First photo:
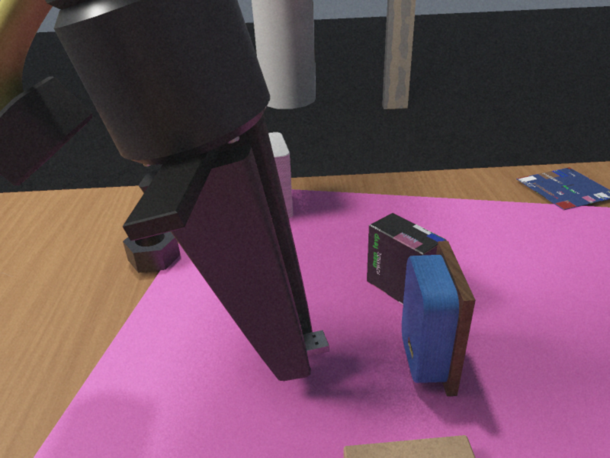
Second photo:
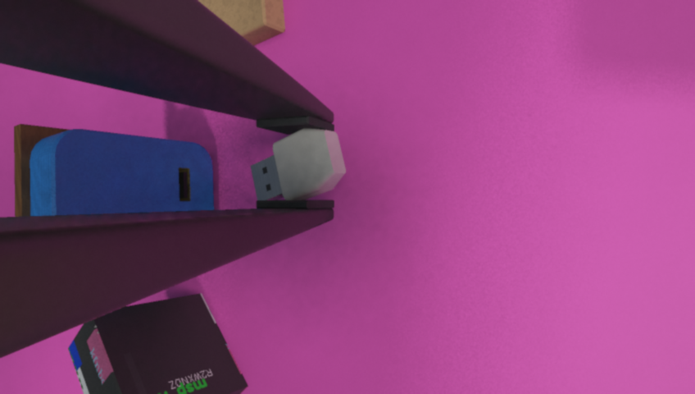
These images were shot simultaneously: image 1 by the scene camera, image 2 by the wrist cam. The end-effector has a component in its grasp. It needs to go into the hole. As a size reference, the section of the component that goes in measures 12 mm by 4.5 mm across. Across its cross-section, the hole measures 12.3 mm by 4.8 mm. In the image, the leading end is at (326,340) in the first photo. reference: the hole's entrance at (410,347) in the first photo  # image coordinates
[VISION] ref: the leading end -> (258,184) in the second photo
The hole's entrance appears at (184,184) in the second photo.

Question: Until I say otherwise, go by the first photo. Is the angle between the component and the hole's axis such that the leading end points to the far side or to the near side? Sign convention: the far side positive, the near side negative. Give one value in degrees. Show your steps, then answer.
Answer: If it were straight, the component would be seen about 88° from end-on
It's seen about 81° from end-on
Its rear end leans 88 - 81 = 7° to the near side, so its leading end points to the far side
Final answer: +7

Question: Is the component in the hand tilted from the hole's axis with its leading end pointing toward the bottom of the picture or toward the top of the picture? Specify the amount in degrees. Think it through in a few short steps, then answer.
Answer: Leading end at (326,340)
10 mm back along its center line: (307,344)
If it were straight, that would be at (306,341)
The difference has a component of 3.5 px toward the bottom of the picture
At about 1.98 px/mm, that's 3.5 / 1.98 = 1.8 mm
Its rear end leans asin(1.8 / 10) = 10° that way, so its leading end points toward the top of the picture
Final answer: Up, 10 deg

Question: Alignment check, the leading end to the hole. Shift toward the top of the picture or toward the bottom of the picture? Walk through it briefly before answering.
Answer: Leading end at (326,340), hole at (410,347)
Gap along the axis ≈ 43.3 mm
Pushed straight in, it lands at (409,337)
Its miss has a component of 10.9 px toward the top of the picture
Scale that way ≈ 1.99 px/mm
Offset = 10.9 / 1.99 = 5.5 mm
Final answer: Down

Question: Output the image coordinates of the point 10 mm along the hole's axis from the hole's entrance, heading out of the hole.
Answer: (391,348)

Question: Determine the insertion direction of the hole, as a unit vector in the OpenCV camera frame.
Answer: [1.00, -0.04, 0.00]

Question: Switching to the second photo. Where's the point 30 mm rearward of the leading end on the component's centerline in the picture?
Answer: (334,152)

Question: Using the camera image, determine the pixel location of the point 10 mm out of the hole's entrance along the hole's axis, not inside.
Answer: (201,182)

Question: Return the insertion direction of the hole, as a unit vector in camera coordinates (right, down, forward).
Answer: [-0.80, 0.07, 0.60]

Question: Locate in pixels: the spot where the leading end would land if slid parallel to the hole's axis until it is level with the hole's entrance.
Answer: (175,194)
